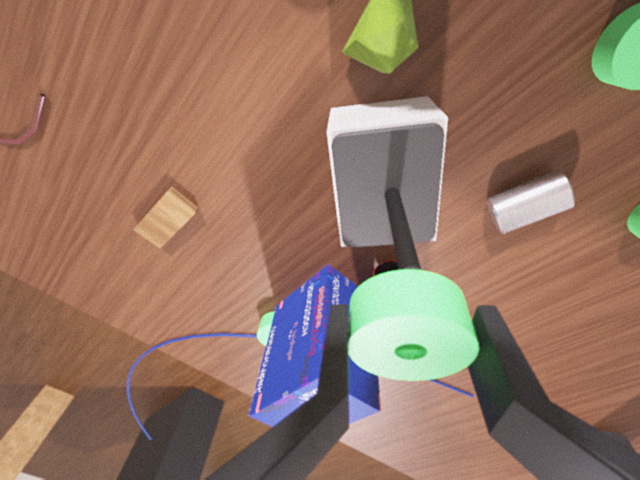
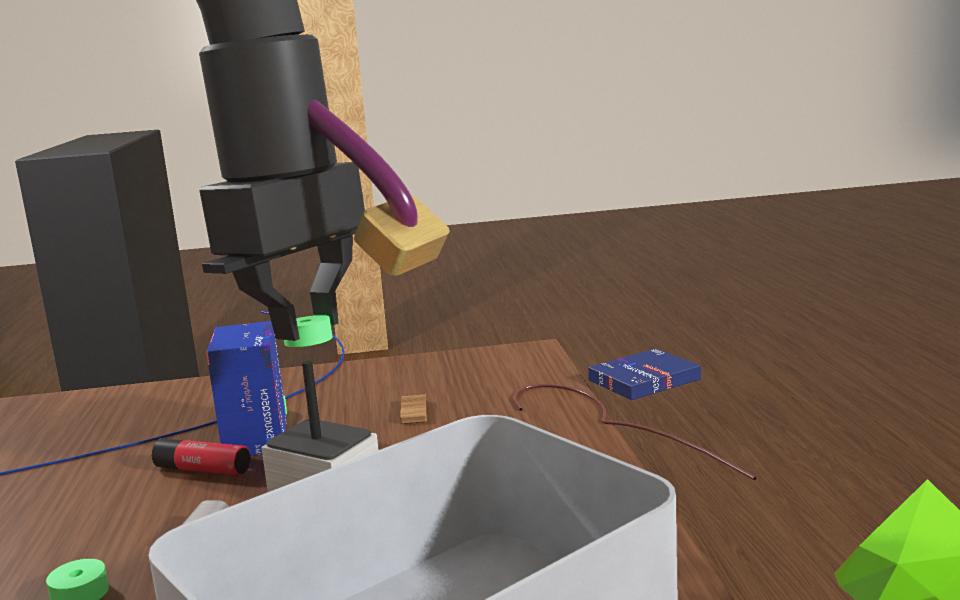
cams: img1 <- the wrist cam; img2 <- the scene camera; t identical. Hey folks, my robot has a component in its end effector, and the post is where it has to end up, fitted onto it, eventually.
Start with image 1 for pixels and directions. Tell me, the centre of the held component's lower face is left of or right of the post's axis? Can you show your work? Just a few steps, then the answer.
Leading end at (405, 306), post at (411, 274)
Gap along the axis ≈ 13.3 mm
Pushed straight on, it lands at (399, 274)
Its miss has a component of 11.7 px left
Scale that way ≈ 3.33 px/mm
Offset = 11.7 / 3.33 = 3.5 mm
=> left
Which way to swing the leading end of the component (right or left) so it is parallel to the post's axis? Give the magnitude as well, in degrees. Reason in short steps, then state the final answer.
Leading end at (405, 306)
10 mm back along its center line: (409, 339)
If it were straight, that would be at (411, 337)
The difference has a component of 2.5 px left
At about 4.09 px/mm, that's 2.5 / 4.09 = 0.6 mm
Its back end leans asin(0.6 / 10) = 3° that way, so its leading end points right
=> left, 3°
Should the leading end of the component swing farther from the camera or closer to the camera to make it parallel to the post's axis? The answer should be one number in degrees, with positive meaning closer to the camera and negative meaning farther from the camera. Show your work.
Leading end at (405, 306)
10 mm back along its center line: (409, 339)
If it were straight, that would be at (411, 337)
The difference has a component of 2.1 px farther from the camera
At about 2.5 px/mm, that's 2.1 / 2.5 = 0.8 mm
Its back end leans asin(0.8 / 10) = 5° that way, so its leading end points closer to the camera
=> -5
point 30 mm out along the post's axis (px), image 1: (431, 362)
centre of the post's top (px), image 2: (307, 362)
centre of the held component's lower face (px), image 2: (308, 341)
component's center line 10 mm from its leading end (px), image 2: (306, 325)
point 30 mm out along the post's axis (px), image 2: (301, 317)
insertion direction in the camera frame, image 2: [0.07, 0.96, 0.27]
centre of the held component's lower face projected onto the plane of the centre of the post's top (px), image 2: (311, 360)
